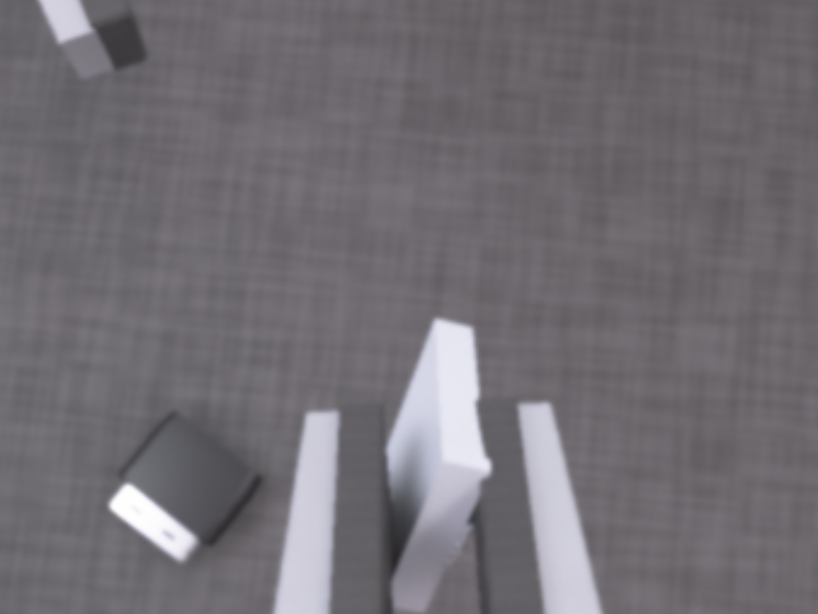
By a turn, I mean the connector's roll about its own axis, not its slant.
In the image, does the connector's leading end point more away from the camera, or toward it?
away
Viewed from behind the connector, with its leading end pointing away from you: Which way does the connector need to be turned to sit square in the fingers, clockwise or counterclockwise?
counterclockwise
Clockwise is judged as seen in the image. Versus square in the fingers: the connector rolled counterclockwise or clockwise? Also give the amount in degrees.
19° clockwise
